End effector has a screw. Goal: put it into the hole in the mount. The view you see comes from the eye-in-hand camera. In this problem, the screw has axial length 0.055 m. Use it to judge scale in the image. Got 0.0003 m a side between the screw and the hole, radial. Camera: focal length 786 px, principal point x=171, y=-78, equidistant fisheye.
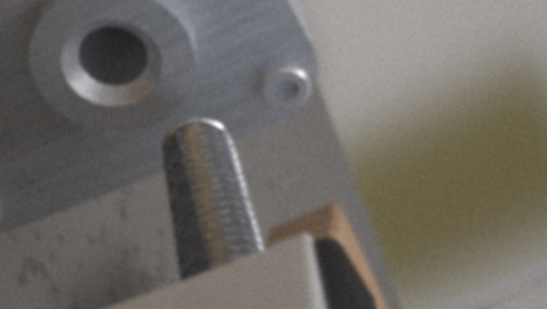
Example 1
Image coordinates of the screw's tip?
x=196, y=146

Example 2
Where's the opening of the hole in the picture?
x=111, y=64

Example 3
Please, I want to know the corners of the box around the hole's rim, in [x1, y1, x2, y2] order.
[76, 33, 146, 93]

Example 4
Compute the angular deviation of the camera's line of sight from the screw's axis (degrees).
34°

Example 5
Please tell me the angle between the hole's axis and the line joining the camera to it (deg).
31°

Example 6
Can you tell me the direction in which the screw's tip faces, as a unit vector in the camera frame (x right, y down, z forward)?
[-0.09, -0.29, 0.95]

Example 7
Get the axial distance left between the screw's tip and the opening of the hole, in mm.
11.3 mm

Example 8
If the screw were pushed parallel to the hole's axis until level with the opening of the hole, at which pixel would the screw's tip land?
x=196, y=91

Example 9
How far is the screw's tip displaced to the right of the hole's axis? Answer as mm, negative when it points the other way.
10.6

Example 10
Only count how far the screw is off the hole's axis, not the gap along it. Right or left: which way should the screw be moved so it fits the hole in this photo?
left

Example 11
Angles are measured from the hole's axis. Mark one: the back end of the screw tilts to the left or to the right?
right

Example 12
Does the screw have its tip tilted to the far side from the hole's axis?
yes

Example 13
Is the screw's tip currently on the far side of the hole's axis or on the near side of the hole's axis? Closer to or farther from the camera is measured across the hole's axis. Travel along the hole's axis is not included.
far side

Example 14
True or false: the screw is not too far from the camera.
False
